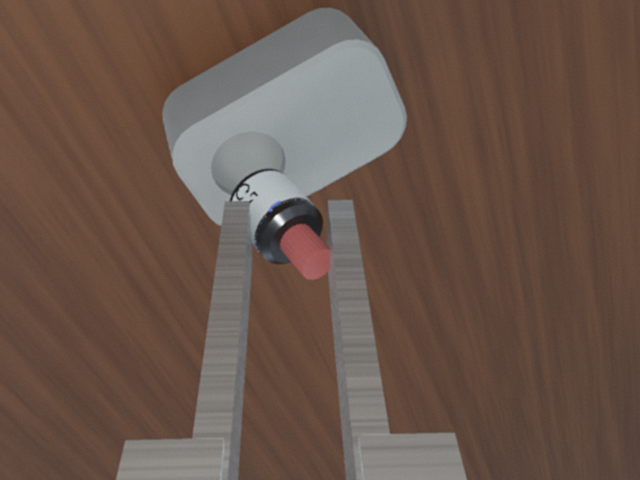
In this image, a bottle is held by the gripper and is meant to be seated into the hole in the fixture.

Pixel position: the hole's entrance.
(248, 165)
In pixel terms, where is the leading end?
(256, 194)
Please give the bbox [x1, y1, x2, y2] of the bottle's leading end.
[232, 171, 280, 217]
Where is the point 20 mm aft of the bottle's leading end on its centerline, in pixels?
(289, 232)
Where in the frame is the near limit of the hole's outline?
(236, 134)
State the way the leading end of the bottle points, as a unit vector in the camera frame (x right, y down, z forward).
[-0.52, -0.56, 0.64]
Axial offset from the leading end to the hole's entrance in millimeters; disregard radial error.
10.7 mm
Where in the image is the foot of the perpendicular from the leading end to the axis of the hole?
(256, 183)
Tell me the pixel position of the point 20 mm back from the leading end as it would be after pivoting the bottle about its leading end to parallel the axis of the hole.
(271, 232)
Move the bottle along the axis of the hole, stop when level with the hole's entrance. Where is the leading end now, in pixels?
(249, 176)
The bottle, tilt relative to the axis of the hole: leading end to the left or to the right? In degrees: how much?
left, 14°
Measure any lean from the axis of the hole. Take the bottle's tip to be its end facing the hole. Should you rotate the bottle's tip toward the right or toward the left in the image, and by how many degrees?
Toward the right, 14°
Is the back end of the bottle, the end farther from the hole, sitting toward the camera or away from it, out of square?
Away from it
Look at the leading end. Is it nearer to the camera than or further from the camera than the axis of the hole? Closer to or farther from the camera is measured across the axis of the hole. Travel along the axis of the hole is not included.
further
